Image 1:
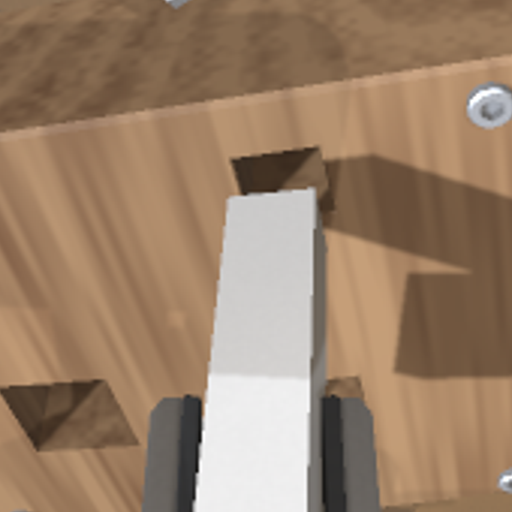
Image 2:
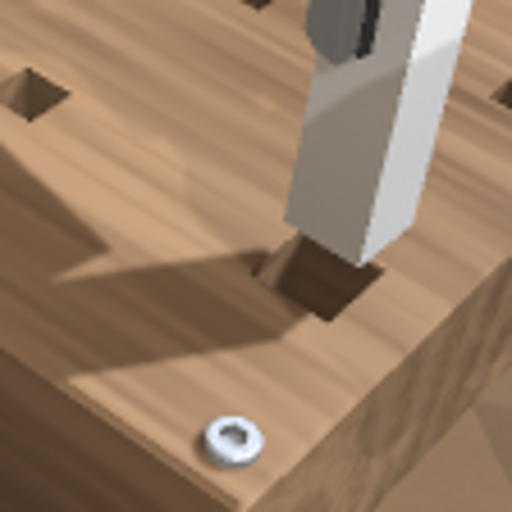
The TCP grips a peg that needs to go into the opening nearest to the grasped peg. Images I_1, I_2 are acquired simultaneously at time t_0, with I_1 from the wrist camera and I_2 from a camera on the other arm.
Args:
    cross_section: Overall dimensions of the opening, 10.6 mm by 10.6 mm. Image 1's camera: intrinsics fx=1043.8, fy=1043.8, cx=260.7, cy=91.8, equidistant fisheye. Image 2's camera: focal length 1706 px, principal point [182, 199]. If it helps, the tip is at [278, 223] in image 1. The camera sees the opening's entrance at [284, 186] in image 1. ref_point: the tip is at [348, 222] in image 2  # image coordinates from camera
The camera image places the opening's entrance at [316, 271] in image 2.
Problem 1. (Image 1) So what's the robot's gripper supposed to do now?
Move the peg 0.5 mm right and 2.3 mm farther from the camera. Then push it straight in.
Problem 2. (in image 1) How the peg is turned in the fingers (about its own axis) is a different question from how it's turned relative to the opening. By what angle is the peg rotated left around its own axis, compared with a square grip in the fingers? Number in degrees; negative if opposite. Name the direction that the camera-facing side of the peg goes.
+11
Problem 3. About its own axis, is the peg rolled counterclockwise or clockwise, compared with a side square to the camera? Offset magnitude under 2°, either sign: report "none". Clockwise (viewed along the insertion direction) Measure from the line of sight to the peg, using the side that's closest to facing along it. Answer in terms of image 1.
Counterclockwise
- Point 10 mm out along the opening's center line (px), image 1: [283, 245]
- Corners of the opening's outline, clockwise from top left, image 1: [231, 160], [320, 147], [334, 212], [250, 223]
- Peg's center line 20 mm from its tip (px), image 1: [270, 363]
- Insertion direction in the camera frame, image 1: [0.02, -0.60, 0.80]
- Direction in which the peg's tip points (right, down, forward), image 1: [0.05, -0.61, 0.79]
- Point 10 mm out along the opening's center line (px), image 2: [330, 204]
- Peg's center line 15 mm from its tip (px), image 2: [374, 111]
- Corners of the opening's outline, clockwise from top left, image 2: [248, 271], [306, 223], [384, 270], [328, 321]
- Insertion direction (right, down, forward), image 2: [-0.09, 0.73, 0.67]
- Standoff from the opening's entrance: 8.9 mm
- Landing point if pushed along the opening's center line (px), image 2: [335, 281]
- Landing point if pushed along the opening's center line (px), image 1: [279, 172]
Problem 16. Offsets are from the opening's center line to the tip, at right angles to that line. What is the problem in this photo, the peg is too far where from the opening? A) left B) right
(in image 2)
B
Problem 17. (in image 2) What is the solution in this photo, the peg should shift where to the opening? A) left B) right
A
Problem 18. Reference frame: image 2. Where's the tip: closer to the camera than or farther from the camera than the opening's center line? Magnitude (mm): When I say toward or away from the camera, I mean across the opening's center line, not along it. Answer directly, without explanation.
1.0 mm closer
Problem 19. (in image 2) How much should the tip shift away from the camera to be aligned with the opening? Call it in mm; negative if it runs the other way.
+1.0
